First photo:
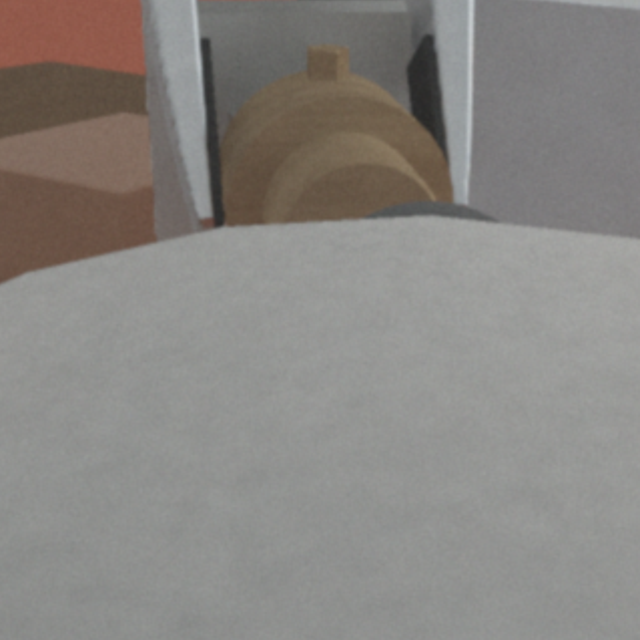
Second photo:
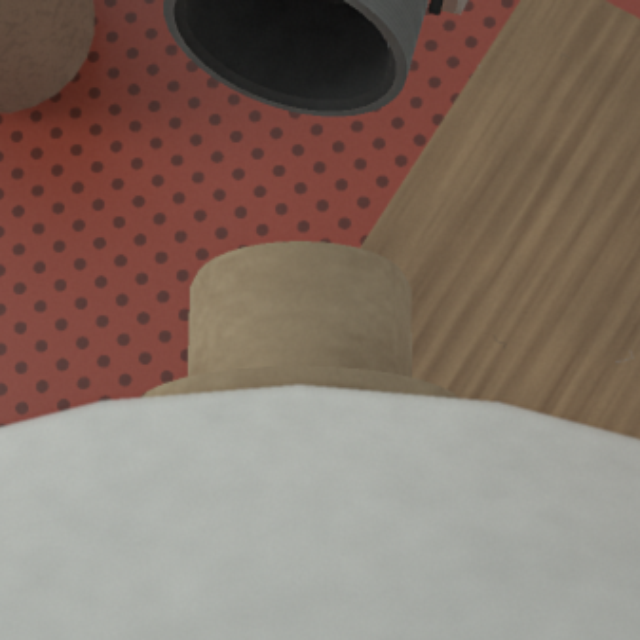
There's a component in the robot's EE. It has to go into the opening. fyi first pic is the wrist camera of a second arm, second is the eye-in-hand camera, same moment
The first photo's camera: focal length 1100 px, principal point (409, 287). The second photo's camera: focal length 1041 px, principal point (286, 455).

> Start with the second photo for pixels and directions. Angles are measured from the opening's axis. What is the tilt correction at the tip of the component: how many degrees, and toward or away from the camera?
4.5° toward the camera
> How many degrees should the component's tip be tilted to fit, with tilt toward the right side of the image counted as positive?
14.8°
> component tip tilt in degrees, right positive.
-14.8
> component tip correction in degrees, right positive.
14.8
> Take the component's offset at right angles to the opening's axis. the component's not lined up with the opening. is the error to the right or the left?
to the right
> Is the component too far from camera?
No
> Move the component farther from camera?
Yes
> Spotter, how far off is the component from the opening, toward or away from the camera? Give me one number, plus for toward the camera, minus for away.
+2.0 mm
